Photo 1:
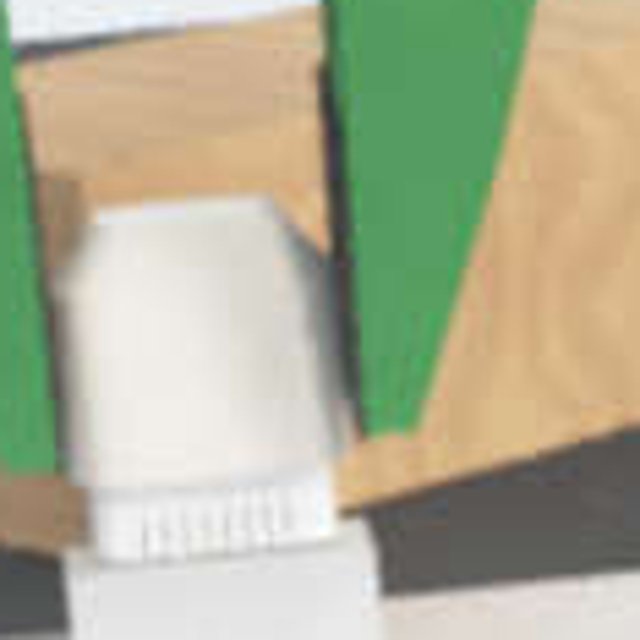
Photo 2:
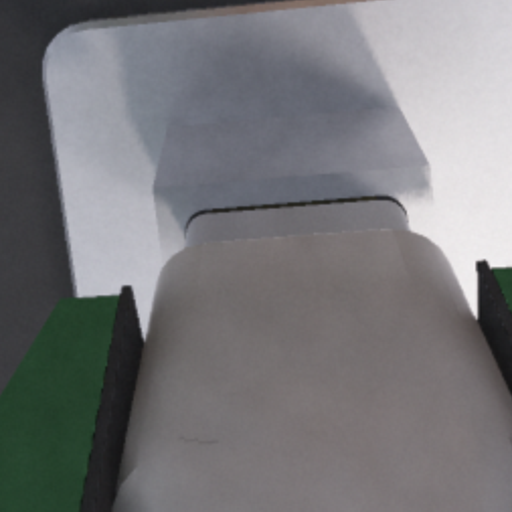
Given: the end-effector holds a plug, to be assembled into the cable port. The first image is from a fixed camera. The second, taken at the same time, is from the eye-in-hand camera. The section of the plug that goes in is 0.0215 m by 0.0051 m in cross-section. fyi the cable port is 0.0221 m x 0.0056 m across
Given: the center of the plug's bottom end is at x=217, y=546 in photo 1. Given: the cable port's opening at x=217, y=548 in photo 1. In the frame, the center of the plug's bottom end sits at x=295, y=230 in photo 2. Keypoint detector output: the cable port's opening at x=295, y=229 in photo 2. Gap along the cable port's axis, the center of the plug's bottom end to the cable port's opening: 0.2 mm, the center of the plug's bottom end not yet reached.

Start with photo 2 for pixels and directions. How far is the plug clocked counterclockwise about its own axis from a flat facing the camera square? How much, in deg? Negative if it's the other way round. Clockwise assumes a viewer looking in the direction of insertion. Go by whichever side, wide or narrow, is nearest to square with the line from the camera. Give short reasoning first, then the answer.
Across its leading end, its midline runs from x=188, y=238 to x=405, y=221
Square to the camera, that would run from x=188, y=238 to x=405, y=221
So it's rolled about 0°
Answer: 0
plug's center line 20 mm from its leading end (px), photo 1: x=195, y=330
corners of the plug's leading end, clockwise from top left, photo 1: x=96, y=551, x=332, y=527, x=337, y=541, x=99, y=566
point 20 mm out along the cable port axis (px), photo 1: x=196, y=332
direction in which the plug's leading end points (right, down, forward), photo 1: [0.06, 0.94, 0.34]
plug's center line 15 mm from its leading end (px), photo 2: x=312, y=369
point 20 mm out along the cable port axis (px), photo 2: x=320, y=437
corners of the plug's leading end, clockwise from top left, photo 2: x=184, y=213, x=403, y=196, x=408, y=246, x=191, y=262
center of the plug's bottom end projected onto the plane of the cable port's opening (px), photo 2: x=295, y=228
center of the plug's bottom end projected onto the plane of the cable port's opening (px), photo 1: x=217, y=548
